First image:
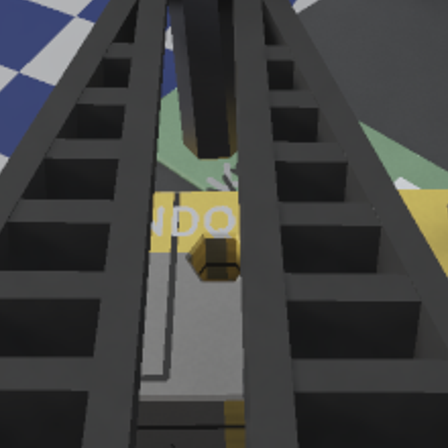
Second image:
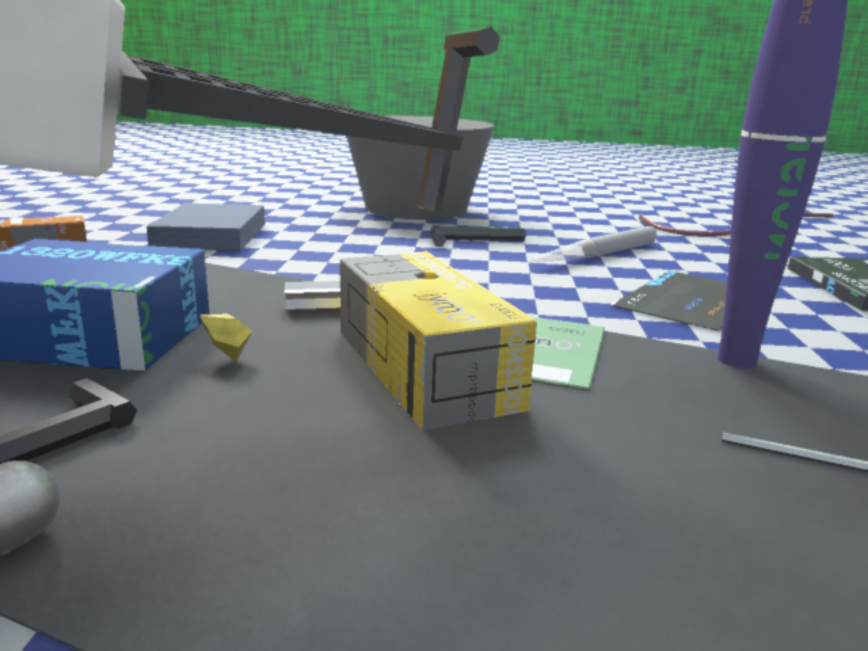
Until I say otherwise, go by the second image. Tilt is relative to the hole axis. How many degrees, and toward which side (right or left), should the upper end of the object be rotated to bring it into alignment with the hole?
9° to the left

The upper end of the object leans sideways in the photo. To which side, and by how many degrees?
Right, 9°

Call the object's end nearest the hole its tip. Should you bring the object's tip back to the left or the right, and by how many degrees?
The right, 9°

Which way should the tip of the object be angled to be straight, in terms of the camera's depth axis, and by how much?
Away from the camera, 7°

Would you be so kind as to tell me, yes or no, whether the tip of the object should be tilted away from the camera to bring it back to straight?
Yes

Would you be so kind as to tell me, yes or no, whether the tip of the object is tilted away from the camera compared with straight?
No
